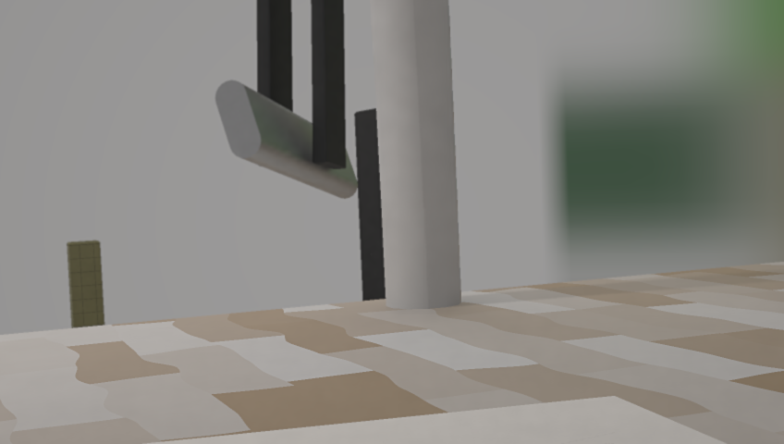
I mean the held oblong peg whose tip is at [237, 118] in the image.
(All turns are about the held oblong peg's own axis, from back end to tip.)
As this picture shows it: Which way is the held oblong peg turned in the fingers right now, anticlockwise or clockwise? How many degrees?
anticlockwise, 19°

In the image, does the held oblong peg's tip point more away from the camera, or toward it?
toward
